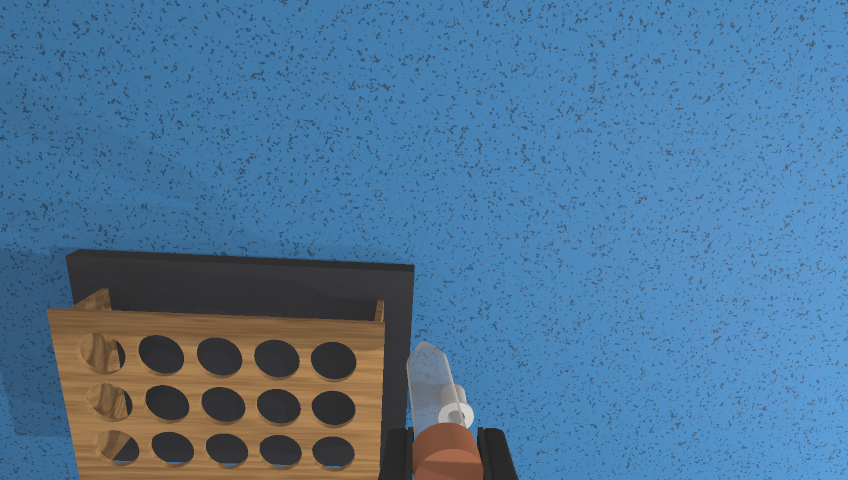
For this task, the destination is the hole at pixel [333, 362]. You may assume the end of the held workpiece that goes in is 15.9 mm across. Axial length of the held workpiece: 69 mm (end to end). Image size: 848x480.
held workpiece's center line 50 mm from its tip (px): (439, 429)

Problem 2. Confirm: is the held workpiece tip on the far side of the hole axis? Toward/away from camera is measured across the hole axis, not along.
no

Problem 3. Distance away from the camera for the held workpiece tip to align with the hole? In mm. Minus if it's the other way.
16.6
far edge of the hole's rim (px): (331, 382)
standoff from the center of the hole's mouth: 6.2 mm

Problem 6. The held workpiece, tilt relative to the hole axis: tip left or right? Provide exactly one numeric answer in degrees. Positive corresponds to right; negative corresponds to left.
-4

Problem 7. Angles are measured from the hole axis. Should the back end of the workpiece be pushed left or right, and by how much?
Left, 4°
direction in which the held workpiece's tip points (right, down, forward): [-0.11, -0.29, 0.95]
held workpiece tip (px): (423, 345)

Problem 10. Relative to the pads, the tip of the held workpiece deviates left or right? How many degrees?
left, 6 degrees
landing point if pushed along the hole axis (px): (423, 337)
